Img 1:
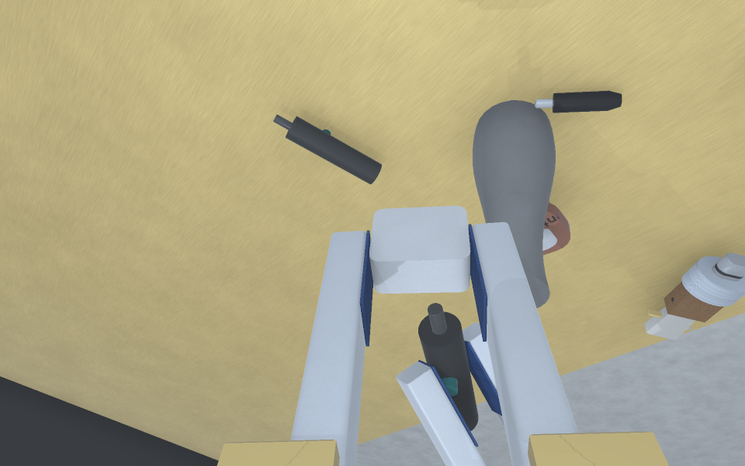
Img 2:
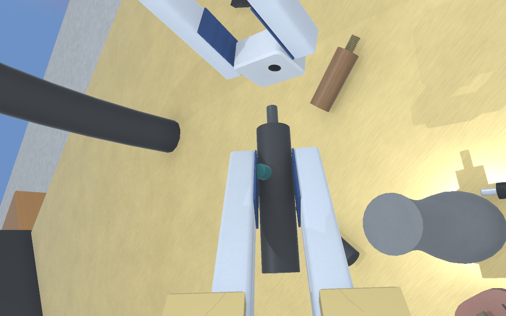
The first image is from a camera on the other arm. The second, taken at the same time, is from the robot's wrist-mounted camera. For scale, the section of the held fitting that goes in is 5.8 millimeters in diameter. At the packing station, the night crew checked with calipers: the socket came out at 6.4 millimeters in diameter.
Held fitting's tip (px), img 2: (271, 107)

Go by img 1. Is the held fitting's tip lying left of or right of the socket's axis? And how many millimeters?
Left, 1.1 mm

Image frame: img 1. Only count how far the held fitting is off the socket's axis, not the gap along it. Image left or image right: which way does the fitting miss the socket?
Image left

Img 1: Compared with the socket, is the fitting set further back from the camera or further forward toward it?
Further back
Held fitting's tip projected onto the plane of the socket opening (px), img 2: (274, 69)
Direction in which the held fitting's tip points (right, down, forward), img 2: [-0.03, -0.95, 0.32]
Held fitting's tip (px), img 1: (434, 308)
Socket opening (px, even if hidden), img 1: (436, 270)
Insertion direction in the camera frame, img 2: [0.08, -0.96, 0.28]
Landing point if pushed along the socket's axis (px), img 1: (432, 267)
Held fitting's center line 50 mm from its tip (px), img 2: (277, 202)
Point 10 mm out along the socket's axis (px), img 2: (273, 85)

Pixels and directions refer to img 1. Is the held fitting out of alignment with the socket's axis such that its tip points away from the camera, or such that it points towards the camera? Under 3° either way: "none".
none
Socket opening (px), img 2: (274, 68)
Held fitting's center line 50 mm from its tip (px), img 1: (451, 380)

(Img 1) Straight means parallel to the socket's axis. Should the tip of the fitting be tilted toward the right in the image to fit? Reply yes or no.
yes

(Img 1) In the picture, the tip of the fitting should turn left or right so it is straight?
right
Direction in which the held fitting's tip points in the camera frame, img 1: [-0.22, -0.72, -0.65]
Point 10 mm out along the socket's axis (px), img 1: (437, 290)
